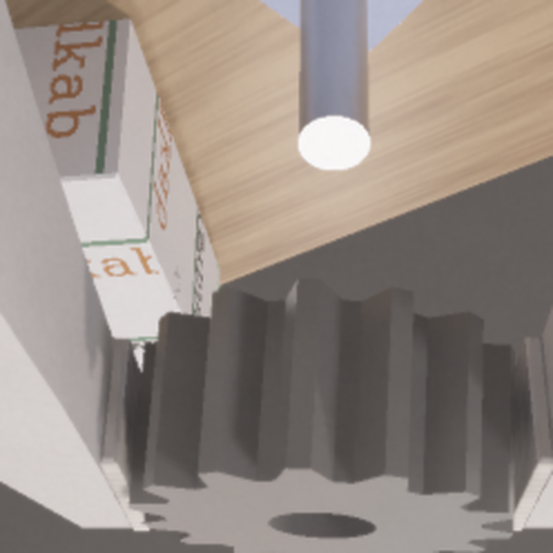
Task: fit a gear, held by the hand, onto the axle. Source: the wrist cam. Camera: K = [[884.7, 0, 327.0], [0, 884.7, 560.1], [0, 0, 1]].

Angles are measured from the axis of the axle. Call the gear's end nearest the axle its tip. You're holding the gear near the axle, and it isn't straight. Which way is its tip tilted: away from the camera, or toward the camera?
toward

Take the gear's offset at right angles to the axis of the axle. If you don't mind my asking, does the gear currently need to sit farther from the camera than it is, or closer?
farther

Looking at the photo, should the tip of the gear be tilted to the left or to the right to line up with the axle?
To the left.

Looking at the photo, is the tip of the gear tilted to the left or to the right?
To the right.

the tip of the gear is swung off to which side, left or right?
right
